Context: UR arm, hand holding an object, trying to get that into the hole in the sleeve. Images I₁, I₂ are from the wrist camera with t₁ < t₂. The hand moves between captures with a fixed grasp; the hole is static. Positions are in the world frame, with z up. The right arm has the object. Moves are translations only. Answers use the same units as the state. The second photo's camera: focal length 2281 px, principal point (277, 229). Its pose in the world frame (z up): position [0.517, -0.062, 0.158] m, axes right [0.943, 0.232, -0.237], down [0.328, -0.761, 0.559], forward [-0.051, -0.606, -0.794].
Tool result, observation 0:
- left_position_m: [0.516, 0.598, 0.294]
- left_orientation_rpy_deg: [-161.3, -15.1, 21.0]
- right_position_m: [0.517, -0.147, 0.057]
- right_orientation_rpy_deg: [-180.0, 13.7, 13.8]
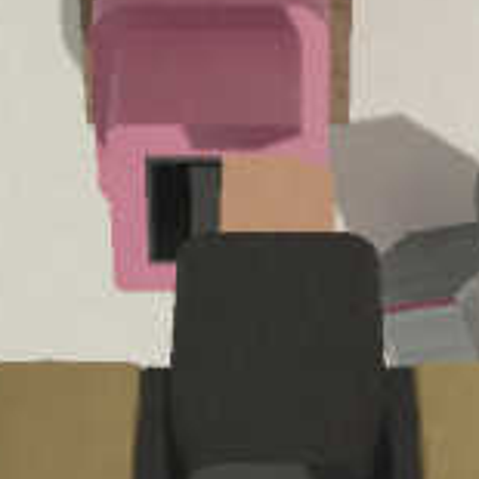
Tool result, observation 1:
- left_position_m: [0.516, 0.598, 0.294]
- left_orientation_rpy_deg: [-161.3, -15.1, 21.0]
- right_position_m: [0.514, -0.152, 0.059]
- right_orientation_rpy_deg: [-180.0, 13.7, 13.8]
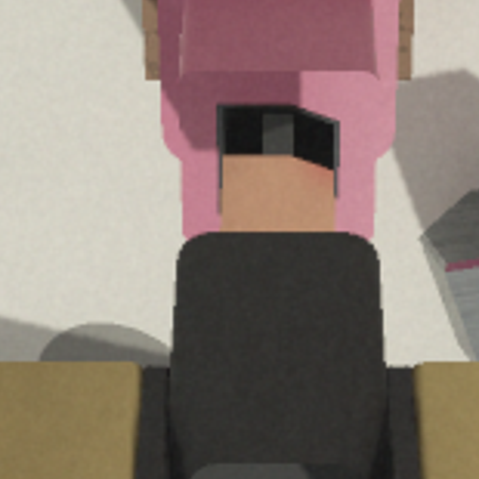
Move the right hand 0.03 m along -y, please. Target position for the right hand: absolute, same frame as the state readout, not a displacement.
[0.514, -0.182, 0.059]
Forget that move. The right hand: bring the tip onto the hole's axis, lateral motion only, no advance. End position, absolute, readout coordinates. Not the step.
[0.514, -0.152, 0.059]
